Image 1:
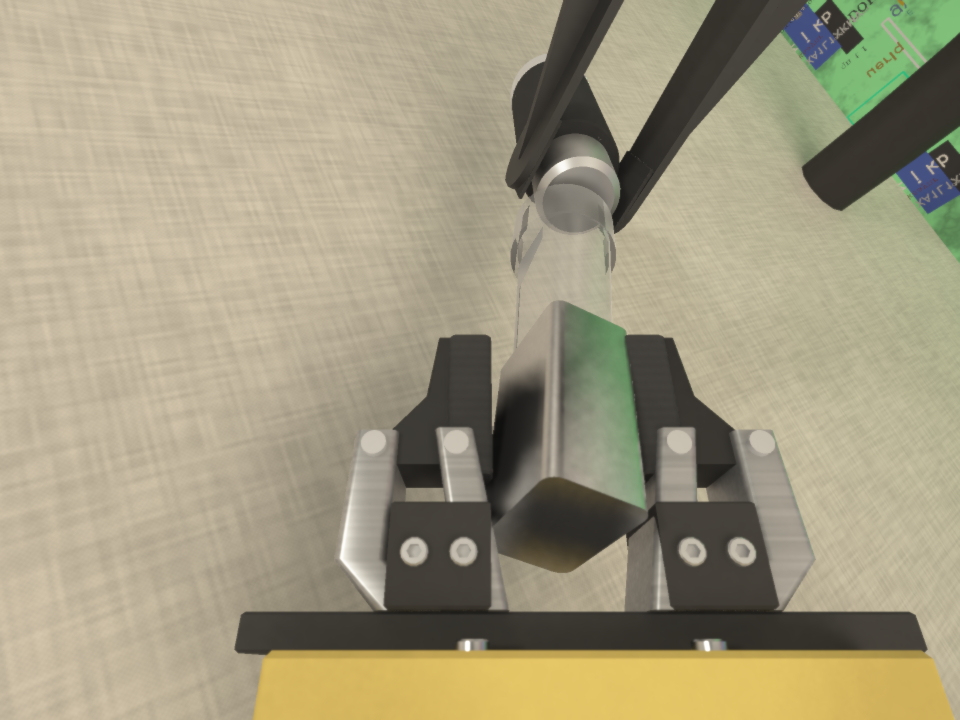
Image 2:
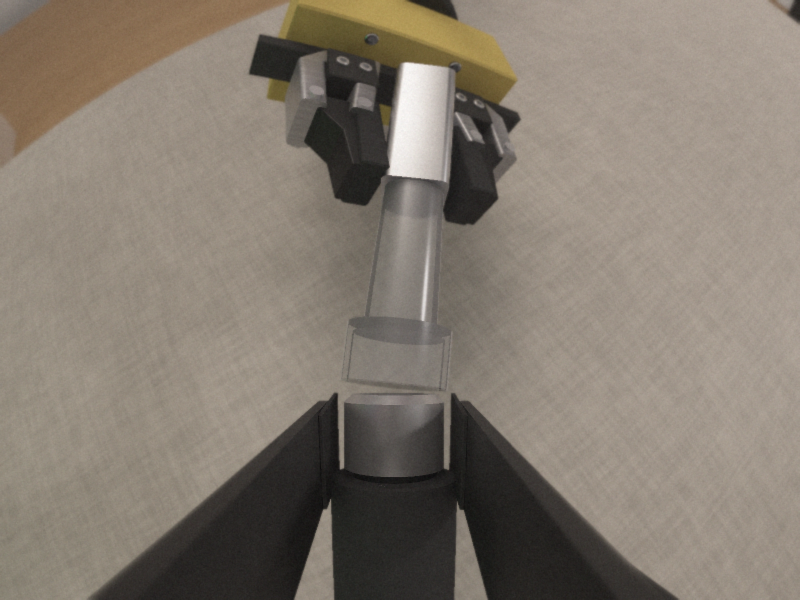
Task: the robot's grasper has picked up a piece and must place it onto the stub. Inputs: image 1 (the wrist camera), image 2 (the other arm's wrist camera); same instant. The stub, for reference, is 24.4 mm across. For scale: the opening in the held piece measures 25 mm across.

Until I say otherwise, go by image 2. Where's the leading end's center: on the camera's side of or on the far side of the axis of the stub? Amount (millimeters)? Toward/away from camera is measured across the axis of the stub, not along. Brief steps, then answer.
Image 2: leading end at (393, 386), stub at (393, 394)
Image 1: leading end at (562, 229), stub at (578, 201)
Let g be the gap along the axis, d the offset away from image 2's camera, and s the offset to the right in image 2
s ≈ -0.1 mm
In image 2 it looks 2.1 mm out along the axis: 1.0 g + 0.03 d = 2.1
In image 1 it looks -6.4 mm across the axis (right is positive): -0.73 d - 0.69 s = -6.4
Solving: g = 1.8 mm, d = 8.9 mm
Answer: far side, 8.9 mm
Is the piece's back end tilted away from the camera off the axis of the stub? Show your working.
Leading end at (393, 386)
50 mm back along its center line: (411, 212)
If it were straight, that would be at (394, 207)
The difference has a component of 3.9 px away from the camera
At about 1.31 px/mm, that's 3.9 / 1.31 = 3.0 mm
Its back end leans asin(3.0 / 50) = 3° that way, so its leading end points towards the camera
Answer: yes
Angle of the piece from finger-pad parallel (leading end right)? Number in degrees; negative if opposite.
-7
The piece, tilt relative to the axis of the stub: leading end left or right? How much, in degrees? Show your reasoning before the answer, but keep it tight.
Leading end at (393, 386)
50 mm back along its center line: (411, 212)
If it were straight, that would be at (394, 207)
The difference has a component of 17.7 px right
At about 3.46 px/mm, that's 17.7 / 3.46 = 5.1 mm
Its back end leans asin(5.1 / 50) = 6° that way, so its leading end points left
Answer: left, 6°
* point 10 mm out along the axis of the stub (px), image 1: (583, 218)
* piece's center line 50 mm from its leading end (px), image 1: (561, 342)
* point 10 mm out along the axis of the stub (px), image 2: (393, 353)
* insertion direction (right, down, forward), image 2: [0.00, 0.98, -0.18]
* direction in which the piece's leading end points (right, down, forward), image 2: [-0.10, 0.96, -0.24]
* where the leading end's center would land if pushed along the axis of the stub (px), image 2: (393, 393)
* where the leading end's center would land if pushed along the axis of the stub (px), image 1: (562, 226)
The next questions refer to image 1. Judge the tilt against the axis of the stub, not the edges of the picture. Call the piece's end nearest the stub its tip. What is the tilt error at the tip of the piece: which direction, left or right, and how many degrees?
Right, 7°
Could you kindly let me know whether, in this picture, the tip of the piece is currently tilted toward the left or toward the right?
The tip is tilted toward the right.
